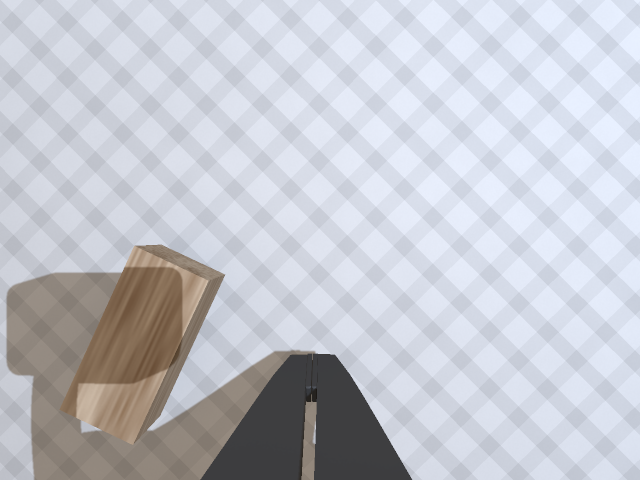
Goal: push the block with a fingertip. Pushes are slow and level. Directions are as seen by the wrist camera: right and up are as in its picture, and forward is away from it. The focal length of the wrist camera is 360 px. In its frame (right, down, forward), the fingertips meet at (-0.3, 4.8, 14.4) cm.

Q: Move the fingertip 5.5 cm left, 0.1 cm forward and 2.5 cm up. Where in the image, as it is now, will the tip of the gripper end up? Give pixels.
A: (177, 298)

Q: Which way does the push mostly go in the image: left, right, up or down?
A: left

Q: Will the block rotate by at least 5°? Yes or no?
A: Yes

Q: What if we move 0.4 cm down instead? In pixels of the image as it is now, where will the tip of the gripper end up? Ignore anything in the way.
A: (313, 369)
